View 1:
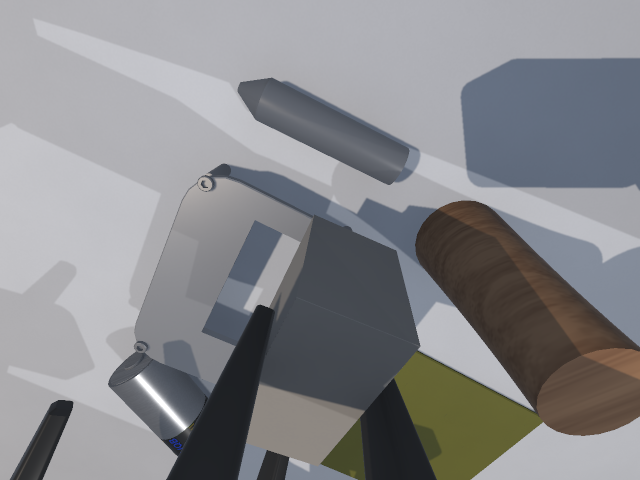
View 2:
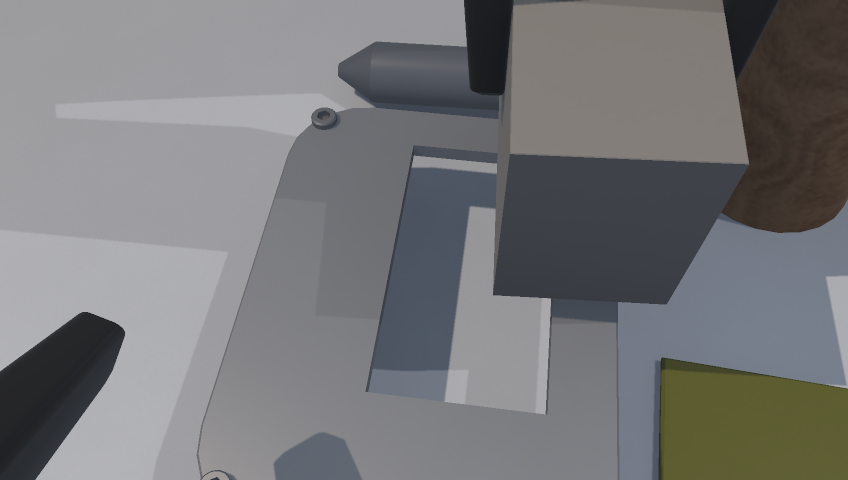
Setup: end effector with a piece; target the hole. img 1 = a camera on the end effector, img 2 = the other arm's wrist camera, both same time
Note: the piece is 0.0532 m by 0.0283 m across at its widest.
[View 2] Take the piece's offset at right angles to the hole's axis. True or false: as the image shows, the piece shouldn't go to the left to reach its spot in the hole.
False

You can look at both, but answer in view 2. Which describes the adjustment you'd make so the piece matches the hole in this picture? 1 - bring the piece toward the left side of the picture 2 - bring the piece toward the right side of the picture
1

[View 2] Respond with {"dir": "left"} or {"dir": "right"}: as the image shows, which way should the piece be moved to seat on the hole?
{"dir": "left"}

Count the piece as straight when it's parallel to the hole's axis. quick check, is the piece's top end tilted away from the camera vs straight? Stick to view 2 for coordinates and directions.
no

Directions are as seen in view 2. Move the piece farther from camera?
No

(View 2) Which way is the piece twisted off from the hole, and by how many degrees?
Counterclockwise, 4°

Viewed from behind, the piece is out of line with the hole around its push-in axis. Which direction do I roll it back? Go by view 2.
Clockwise

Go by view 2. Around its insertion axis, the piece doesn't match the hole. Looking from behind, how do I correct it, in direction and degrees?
Clockwise by 4°
